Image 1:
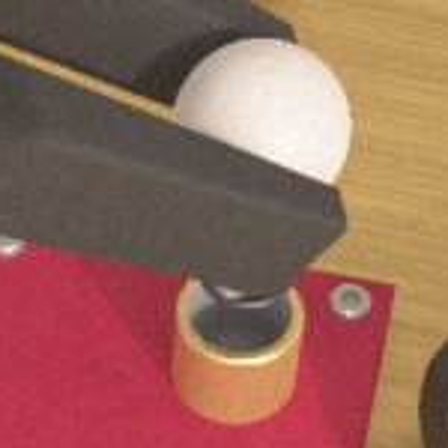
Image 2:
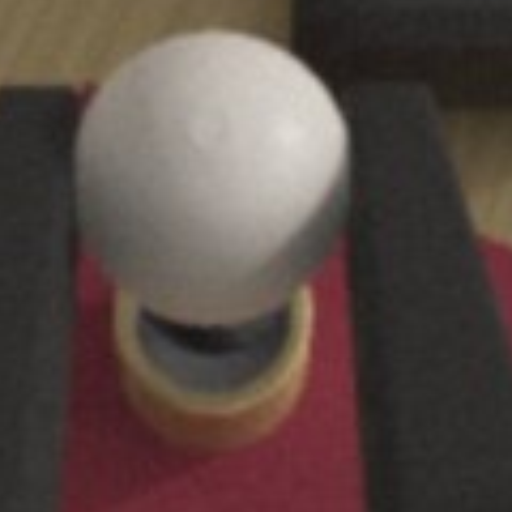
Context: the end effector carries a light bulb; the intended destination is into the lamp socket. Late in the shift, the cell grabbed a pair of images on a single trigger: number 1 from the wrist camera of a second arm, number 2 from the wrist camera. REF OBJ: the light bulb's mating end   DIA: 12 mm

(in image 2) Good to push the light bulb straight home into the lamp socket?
Yes. It's lined up and straight, so guide it straight in.

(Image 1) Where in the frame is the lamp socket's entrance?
x=239, y=310

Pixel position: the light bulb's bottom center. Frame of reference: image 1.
x=245, y=272

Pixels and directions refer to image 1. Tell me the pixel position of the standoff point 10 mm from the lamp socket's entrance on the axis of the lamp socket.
x=245, y=258

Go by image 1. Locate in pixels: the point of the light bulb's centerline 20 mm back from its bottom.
x=257, y=157

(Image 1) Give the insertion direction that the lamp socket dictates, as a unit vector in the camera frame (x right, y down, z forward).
[0.03, 0.56, 0.83]

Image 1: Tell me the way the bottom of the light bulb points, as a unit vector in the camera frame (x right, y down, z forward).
[0.03, 0.56, 0.83]

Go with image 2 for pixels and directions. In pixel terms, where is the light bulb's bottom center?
x=212, y=279

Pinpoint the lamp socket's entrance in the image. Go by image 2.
x=212, y=310

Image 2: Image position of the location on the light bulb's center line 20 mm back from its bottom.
x=212, y=197

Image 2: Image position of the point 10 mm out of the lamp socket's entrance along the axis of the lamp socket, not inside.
x=212, y=273

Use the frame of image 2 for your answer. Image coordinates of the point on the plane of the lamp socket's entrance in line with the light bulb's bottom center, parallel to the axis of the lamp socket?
x=212, y=307

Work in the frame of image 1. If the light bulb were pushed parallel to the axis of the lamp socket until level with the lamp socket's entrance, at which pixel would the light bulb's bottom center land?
x=241, y=310
